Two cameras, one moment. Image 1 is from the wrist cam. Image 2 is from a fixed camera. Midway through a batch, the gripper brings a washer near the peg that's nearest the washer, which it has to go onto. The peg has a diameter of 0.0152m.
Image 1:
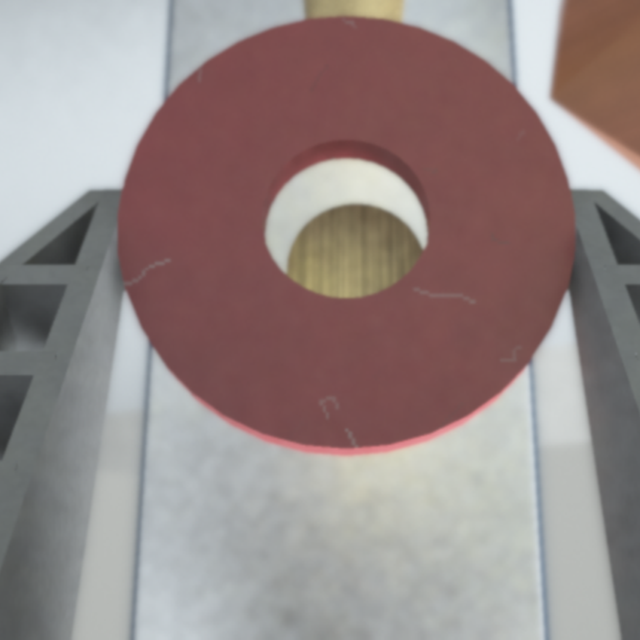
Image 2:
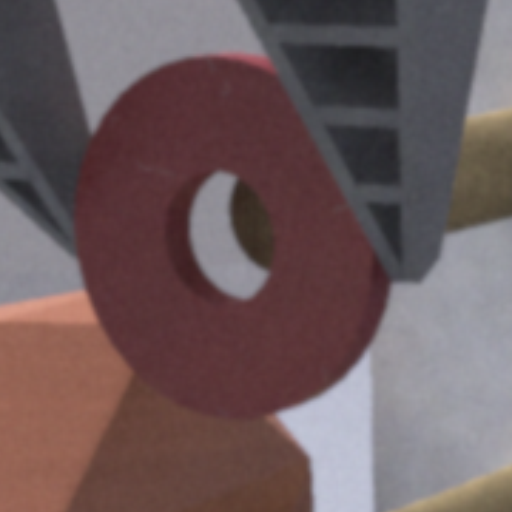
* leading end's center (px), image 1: (346, 233)
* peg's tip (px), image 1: (356, 268)
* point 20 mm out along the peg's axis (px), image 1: (358, 205)
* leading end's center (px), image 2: (244, 233)
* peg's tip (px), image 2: (278, 214)
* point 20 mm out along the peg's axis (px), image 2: (180, 236)
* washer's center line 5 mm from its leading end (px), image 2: (219, 238)
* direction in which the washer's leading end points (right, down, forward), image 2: [0.47, -0.11, 0.87]
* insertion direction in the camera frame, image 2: [0.47, -0.11, 0.87]
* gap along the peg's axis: 8.9 mm
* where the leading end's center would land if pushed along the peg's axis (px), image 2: (286, 223)
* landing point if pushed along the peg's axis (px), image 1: (346, 259)

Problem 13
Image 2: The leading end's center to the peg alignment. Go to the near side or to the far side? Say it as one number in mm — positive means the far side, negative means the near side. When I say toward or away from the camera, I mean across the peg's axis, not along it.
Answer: 0.8

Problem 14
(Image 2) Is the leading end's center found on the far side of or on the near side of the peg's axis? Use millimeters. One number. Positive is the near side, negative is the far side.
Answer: 0.8
